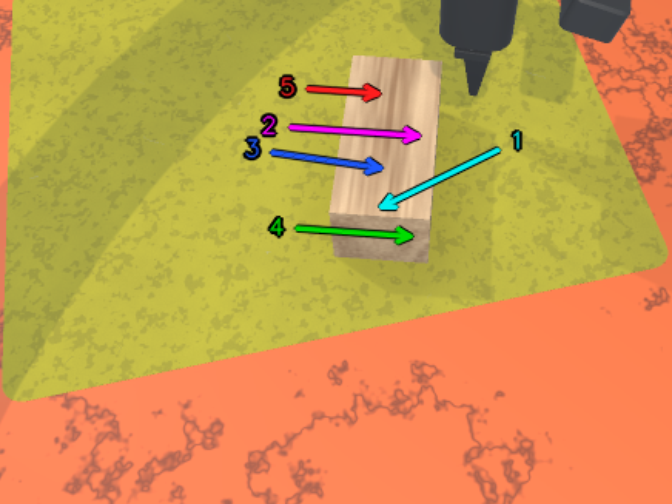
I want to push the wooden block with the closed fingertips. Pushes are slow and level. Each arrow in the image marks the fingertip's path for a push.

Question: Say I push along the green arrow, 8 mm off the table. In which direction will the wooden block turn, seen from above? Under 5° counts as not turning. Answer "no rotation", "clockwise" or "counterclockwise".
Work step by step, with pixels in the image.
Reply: The push goes from (297, 228) to (410, 236).
In the image, it goes mostly right.
The center of mass is at (389, 156). Projected to the push's height, it's at (389, 172).
The push's line passes below the center of mass.
Pushing right, below the center of mass, turns it counterclockwise.
Answer: counterclockwise
